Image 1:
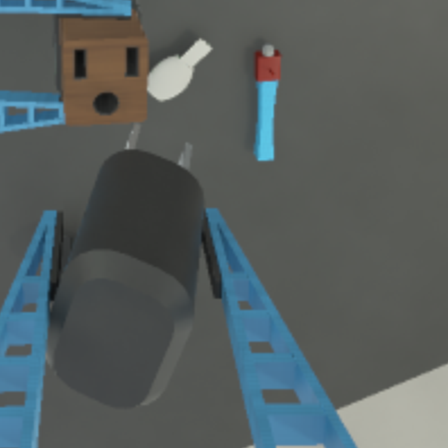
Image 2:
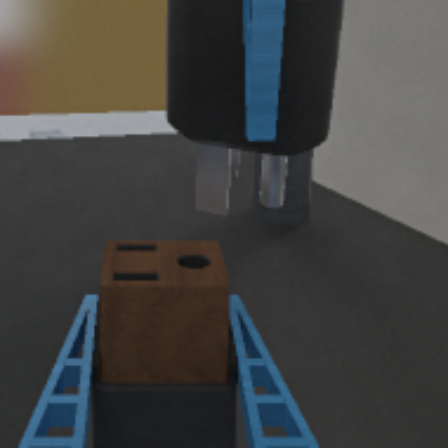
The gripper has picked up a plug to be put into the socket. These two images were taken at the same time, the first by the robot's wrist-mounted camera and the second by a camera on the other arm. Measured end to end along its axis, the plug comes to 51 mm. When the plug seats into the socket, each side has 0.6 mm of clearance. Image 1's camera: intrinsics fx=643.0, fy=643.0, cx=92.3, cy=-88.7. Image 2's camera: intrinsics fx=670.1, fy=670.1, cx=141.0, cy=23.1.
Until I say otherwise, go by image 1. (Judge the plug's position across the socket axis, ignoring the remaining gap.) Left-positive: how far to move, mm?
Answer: 6 mm

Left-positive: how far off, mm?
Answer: -6 mm

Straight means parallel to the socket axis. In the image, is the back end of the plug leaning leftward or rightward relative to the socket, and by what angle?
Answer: Leftward, 18°

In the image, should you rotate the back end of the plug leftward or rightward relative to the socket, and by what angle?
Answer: Rightward, 18°

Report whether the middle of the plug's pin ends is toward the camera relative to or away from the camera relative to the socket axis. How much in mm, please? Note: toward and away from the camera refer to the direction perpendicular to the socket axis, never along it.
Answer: 18 mm away

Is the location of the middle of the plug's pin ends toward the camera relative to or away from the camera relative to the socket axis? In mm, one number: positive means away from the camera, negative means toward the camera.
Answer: 18

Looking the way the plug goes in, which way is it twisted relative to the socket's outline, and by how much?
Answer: Clockwise, 17°

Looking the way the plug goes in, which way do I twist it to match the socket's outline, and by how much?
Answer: Counterclockwise, 17°

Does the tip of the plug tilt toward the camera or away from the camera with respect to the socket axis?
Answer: away

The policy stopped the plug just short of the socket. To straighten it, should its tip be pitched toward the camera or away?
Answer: Its tip should be pitched toward the camera.
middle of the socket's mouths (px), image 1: x=106, y=82
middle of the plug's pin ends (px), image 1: x=153, y=160
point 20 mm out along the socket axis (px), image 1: x=116, y=128
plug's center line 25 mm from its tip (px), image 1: x=136, y=234
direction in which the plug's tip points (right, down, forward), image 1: [0.22, -0.23, 0.95]
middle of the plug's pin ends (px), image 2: x=242, y=197
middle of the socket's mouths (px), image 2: x=163, y=261
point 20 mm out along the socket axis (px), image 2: x=163, y=158
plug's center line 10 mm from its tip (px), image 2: x=244, y=156
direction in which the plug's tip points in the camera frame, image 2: [0.00, 0.92, 0.38]
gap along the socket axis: 9 mm
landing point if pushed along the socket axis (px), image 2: x=241, y=240
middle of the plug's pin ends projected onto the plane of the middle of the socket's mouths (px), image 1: x=146, y=139

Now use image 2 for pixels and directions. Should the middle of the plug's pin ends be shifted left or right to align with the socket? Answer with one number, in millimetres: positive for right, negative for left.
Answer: -15

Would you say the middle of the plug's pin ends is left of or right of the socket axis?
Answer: right

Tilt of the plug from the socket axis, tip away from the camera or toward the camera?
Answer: away
